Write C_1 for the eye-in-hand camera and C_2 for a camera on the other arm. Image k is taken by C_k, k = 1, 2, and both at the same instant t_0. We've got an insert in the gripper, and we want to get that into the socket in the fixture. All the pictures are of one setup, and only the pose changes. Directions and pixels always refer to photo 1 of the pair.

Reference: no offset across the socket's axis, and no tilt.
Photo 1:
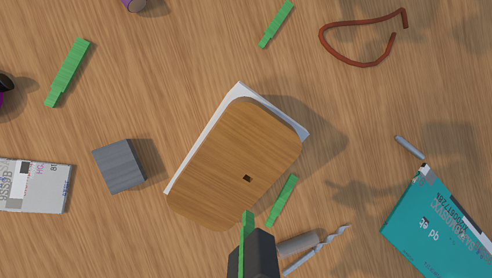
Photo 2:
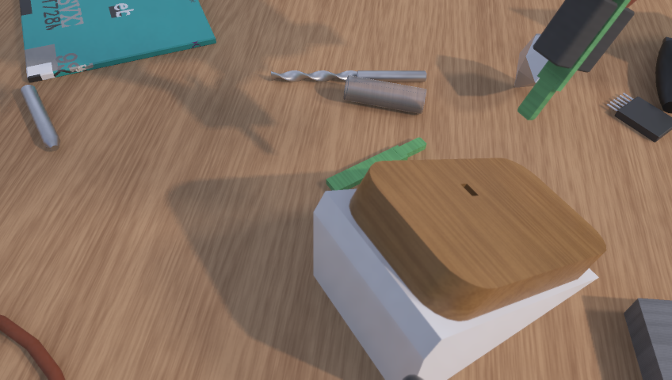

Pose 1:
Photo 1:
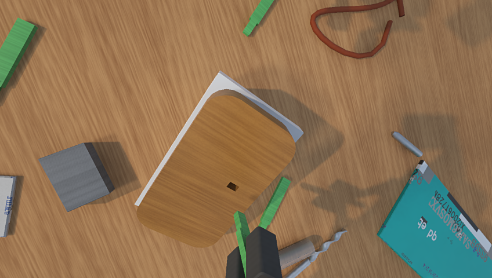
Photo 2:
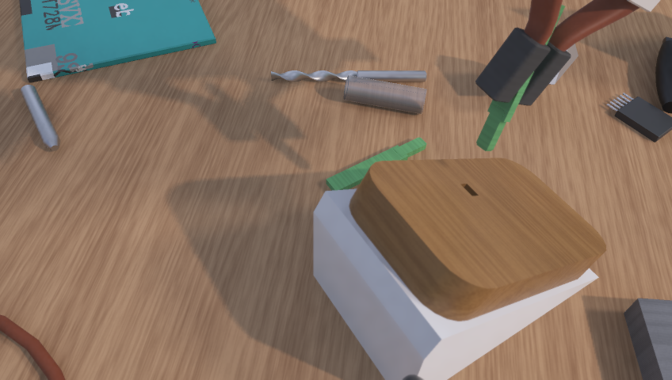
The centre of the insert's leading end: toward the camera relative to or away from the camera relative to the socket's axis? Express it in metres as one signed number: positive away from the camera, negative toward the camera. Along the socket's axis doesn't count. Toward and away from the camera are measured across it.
0.0072
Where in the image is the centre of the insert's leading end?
(238, 213)
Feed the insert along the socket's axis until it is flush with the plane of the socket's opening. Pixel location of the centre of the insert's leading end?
(238, 197)
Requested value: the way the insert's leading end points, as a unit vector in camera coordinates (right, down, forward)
[-0.22, -0.44, 0.87]

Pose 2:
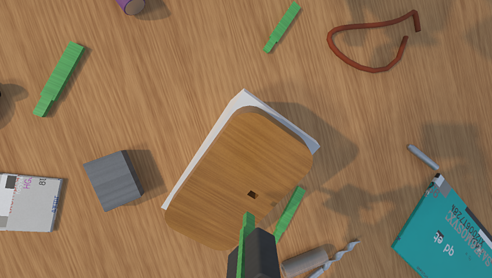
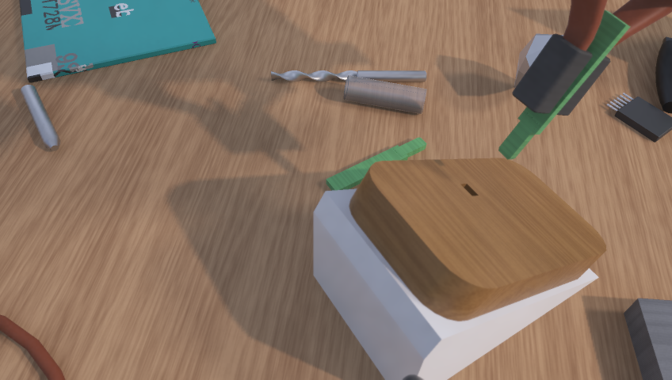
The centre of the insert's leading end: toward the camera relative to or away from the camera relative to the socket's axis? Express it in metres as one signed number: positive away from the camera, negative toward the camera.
-0.0007
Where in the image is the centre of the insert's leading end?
(249, 214)
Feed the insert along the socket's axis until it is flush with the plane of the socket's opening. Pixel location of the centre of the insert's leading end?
(248, 193)
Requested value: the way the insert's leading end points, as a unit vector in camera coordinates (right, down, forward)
[0.03, -0.36, 0.93]

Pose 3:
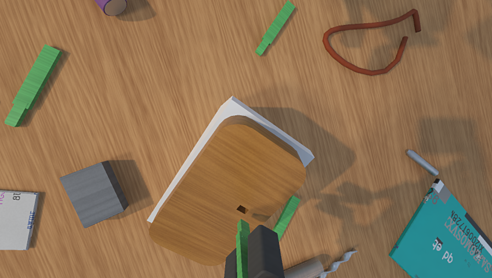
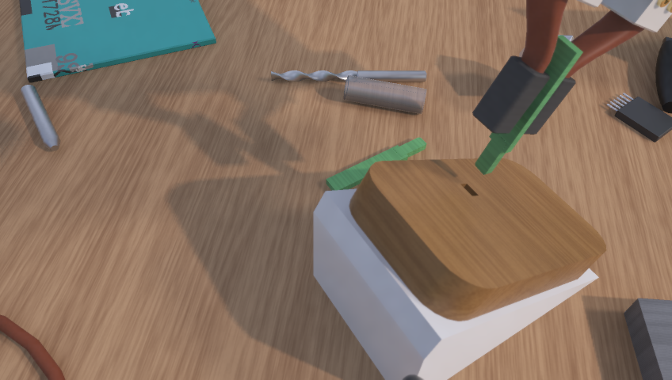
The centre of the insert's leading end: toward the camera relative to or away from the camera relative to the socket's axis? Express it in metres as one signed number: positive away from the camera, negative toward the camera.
0.0016
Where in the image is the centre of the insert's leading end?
(243, 222)
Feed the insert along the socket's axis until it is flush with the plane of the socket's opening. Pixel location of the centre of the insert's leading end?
(243, 212)
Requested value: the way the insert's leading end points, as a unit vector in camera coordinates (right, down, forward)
[-0.07, -0.19, 0.98]

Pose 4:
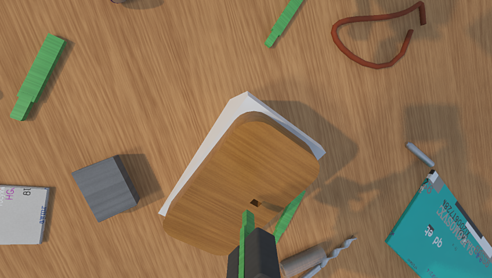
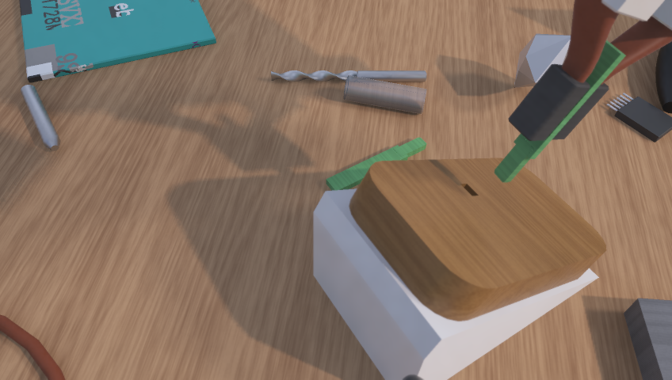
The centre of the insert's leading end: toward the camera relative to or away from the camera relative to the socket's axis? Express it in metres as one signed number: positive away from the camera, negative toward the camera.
-0.0042
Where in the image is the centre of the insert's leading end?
(248, 212)
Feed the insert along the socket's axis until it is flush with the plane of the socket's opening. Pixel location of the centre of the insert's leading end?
(247, 197)
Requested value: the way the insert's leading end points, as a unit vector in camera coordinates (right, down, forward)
[0.00, -0.41, 0.91]

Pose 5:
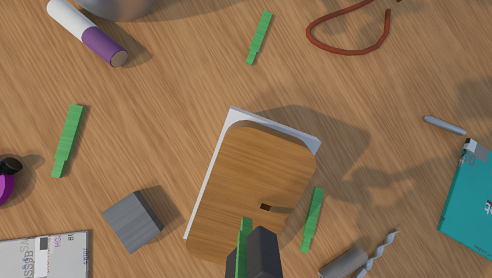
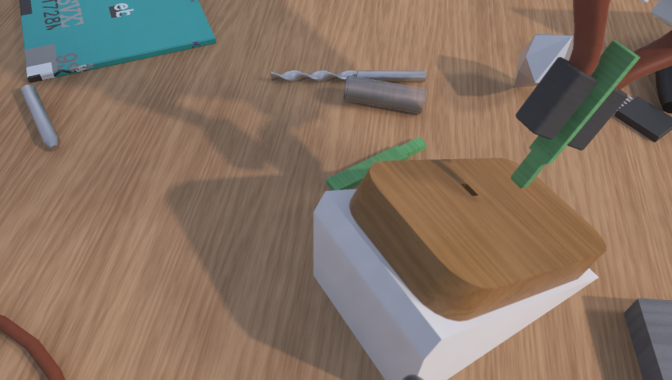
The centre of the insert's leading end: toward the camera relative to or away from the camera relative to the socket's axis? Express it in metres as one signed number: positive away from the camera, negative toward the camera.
-0.0024
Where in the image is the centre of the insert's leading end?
(246, 219)
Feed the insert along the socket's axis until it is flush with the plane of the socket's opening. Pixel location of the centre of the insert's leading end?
(246, 204)
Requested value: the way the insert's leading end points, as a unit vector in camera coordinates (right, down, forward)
[0.01, -0.25, 0.97]
